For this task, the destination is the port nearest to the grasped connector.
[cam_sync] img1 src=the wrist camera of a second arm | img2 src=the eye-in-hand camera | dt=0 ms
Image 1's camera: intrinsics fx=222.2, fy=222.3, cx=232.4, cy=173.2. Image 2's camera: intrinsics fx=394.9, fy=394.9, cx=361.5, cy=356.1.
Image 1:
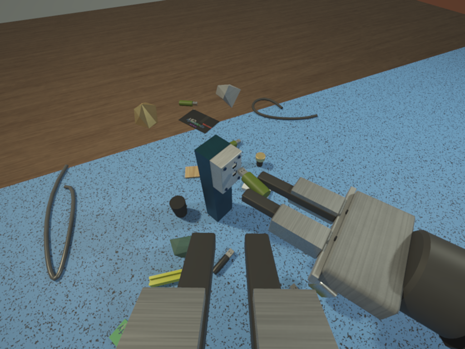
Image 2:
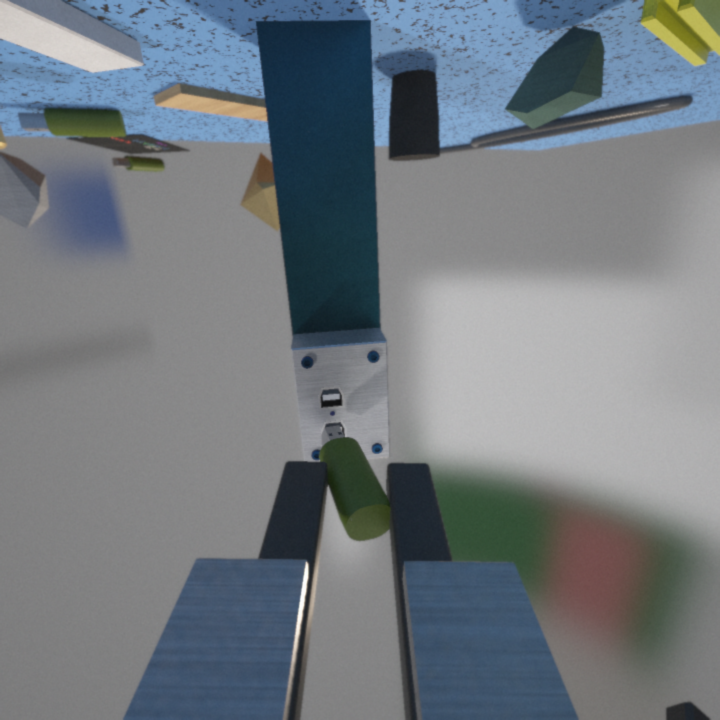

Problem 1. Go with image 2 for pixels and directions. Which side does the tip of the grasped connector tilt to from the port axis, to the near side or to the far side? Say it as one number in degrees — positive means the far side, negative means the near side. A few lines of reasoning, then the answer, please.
Tip at (331, 434)
30 mm back along its center line: (353, 485)
If it were straight, that would be at (335, 486)
The difference has a component of 1.8 px to the far side
At about 2.67 px/mm, that's 1.8 / 2.67 = 0.7 mm
Its rear end leans asin(0.7 / 30) = 1° that way, so its tip points to the near side
=> -1
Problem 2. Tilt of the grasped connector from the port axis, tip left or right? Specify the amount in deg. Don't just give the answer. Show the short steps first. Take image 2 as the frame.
Tip at (331, 434)
30 mm back along its center line: (353, 485)
If it were straight, that would be at (335, 486)
The difference has a component of 18.3 px right
At about 3.26 px/mm, that's 18.3 / 3.26 = 5.6 mm
Its rear end leans asin(5.6 / 30) = 11° that way, so its tip points left
=> 11° left
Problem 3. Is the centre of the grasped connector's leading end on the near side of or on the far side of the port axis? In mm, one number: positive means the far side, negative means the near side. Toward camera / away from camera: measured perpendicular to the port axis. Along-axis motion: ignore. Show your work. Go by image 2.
Image 2: tip at (331, 434), port at (334, 431)
Image 1: tip at (239, 170), port at (234, 165)
Let g be the gap along the axis, d the offset away from image 2's camera, and s the offset to the right in image 2
s ≈ -1.0 mm
In image 2 it looks 1.2 mm out along the axis: 0.52 g + 0.86 d + 0.01 s = 1.2
In image 1 it looks 7.7 mm out along the axis: 0.9 g - 0.36 d - 0.24 s = 7.7
Solving: g = 7.1 mm, d = -2.9 mm
=> -2.9
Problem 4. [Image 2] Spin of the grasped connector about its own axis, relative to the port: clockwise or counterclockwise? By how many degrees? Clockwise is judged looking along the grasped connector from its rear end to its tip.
4° clockwise
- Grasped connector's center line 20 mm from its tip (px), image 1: (250, 180)
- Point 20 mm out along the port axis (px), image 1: (247, 174)
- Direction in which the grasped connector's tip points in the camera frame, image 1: [-0.61, -0.60, 0.52]
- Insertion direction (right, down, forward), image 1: [-0.75, -0.52, 0.42]
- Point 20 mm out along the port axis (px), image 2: (336, 461)
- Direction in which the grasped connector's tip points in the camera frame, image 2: [-0.30, -0.35, 0.89]
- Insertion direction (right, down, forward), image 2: [-0.11, -0.35, 0.93]
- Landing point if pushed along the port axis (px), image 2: (331, 424)
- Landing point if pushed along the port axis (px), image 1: (235, 167)
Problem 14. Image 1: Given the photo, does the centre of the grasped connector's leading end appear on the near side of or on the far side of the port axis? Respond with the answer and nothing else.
Far side
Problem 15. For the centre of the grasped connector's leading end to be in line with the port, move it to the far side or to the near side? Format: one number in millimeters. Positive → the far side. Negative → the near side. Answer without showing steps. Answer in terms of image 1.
-3.0
